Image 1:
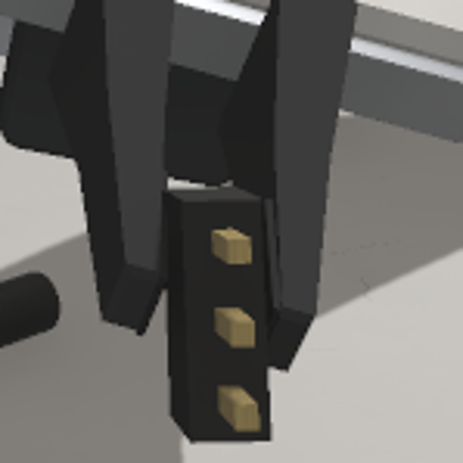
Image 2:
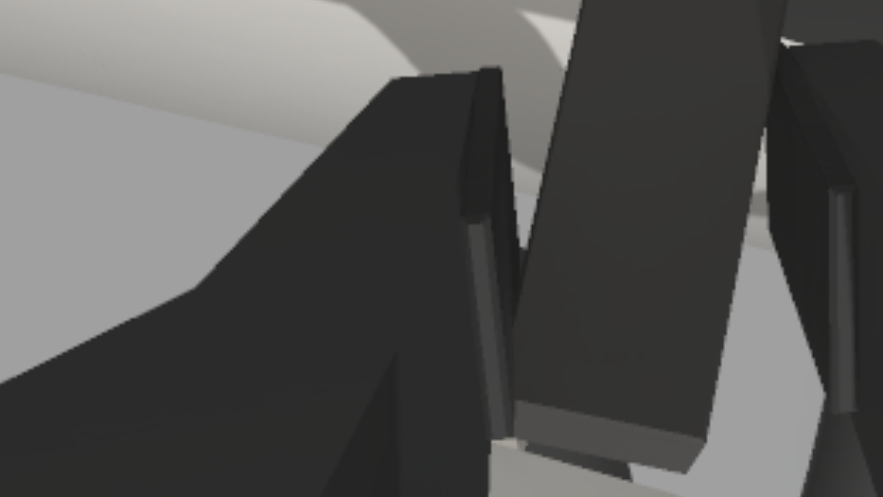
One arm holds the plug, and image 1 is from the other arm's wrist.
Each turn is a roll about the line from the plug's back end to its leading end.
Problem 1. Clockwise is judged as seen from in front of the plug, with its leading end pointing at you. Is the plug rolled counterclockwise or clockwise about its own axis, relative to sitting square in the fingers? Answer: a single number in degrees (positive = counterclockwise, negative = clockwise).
16
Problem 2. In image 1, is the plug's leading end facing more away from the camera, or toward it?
toward
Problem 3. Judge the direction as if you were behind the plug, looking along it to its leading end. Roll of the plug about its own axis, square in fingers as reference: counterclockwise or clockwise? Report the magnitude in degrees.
16 degrees clockwise
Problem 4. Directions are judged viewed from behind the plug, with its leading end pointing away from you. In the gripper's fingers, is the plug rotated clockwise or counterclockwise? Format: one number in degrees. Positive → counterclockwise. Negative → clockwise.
-16
